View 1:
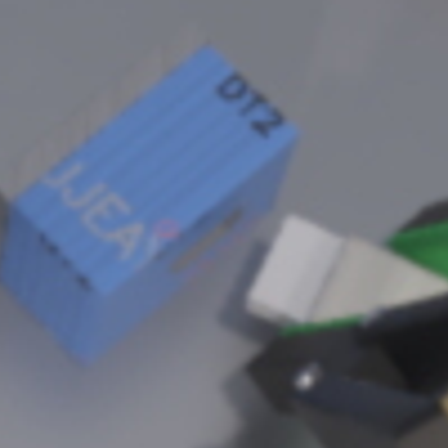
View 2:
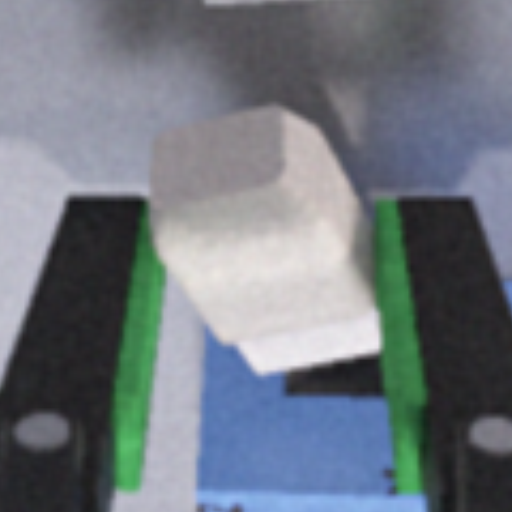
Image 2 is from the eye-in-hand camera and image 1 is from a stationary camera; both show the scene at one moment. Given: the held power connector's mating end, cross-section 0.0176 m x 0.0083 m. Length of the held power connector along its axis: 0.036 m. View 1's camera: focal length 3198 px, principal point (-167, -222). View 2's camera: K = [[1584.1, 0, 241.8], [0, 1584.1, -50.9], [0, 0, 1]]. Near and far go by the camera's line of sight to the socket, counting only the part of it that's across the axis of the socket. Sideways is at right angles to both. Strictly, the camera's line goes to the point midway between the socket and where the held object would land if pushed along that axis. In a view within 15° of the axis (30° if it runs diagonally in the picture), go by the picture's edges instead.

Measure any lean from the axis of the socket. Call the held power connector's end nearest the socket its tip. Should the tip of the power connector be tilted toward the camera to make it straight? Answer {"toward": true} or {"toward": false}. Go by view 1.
{"toward": false}
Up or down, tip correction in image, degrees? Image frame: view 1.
Up 19.5°
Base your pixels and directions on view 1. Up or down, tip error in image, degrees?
Down 19.5°
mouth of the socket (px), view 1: (207, 242)
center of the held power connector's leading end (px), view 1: (265, 264)
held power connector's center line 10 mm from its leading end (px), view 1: (318, 289)
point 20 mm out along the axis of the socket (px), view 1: (289, 322)
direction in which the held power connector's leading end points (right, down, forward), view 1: [-0.88, -0.40, 0.25]
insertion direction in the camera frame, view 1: [-0.66, -0.64, 0.39]
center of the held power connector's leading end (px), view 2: (327, 331)
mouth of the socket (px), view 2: (357, 366)
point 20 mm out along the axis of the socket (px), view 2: (363, 272)
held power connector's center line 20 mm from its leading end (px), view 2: (269, 240)
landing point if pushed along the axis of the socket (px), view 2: (325, 377)
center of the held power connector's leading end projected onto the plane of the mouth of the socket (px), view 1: (224, 224)
